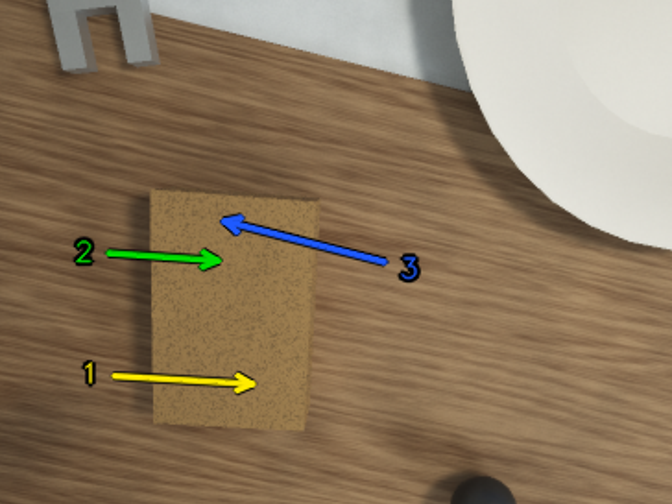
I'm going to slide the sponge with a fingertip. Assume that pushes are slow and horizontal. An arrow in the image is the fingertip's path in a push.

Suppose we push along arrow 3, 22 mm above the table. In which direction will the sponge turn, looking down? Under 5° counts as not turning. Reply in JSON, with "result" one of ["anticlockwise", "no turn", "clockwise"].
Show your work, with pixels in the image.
The push goes from (384, 262) to (224, 221).
In the image, it goes mostly left.
The center of mass is at (238, 308). Projected to the push's height, it's at (235, 312).
The push's line passes above the center of mass.
Pushing left, above the center of mass, turns it counterclockwise.
Answer: {"result": "anticlockwise"}
